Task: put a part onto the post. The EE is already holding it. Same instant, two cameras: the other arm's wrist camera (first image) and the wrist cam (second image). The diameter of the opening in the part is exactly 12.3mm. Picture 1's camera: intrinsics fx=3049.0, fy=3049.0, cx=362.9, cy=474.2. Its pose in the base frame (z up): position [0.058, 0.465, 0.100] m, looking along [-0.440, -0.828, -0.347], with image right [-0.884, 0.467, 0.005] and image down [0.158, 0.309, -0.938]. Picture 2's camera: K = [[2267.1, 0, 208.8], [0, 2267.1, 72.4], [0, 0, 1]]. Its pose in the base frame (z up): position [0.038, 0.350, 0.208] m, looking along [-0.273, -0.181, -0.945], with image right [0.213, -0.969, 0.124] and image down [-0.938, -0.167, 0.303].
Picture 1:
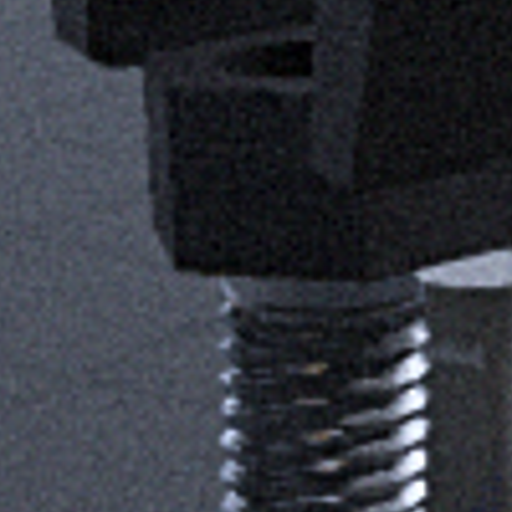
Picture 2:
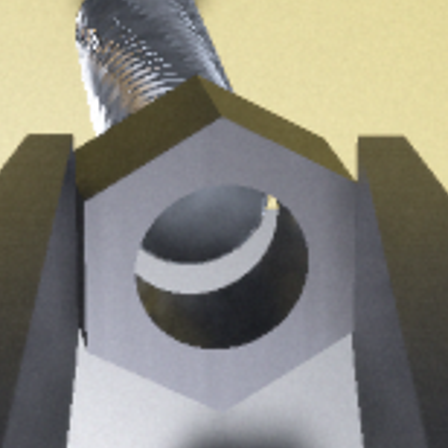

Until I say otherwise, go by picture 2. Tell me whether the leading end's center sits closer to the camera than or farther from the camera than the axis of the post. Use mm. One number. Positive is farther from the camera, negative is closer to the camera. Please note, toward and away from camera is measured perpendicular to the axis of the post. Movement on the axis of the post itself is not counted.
1
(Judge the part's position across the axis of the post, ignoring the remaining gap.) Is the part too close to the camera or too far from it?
Too far
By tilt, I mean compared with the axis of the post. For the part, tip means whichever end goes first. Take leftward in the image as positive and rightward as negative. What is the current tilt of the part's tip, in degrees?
4°
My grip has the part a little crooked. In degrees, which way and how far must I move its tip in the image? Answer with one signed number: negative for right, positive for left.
-4°
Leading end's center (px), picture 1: (333, 238)
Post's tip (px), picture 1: (323, 280)
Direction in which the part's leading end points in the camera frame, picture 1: [0.04, 0.95, 0.30]
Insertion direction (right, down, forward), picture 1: [0.00, 0.94, 0.35]
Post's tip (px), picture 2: (192, 195)
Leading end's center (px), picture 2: (195, 216)
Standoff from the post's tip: 2 mm
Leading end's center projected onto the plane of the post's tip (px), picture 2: (192, 205)
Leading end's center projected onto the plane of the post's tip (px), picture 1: (333, 277)
